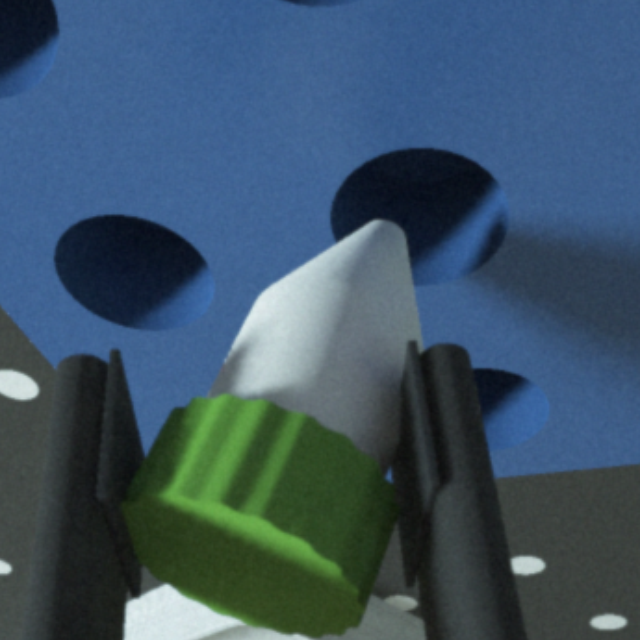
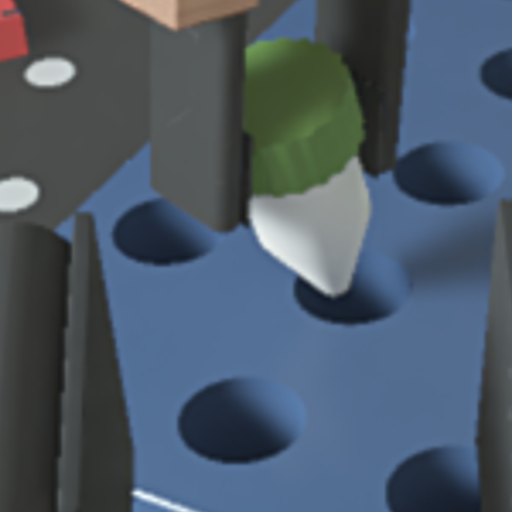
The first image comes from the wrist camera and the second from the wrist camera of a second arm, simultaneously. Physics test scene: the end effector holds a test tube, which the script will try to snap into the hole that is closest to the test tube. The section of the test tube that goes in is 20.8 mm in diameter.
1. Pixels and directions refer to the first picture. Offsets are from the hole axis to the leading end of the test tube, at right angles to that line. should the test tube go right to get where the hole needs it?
yes
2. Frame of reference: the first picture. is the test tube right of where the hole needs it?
no
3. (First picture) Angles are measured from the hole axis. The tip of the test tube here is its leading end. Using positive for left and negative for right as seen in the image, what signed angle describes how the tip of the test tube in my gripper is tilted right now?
-14°
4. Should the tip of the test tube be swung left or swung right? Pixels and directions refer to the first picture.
It should be swung left.
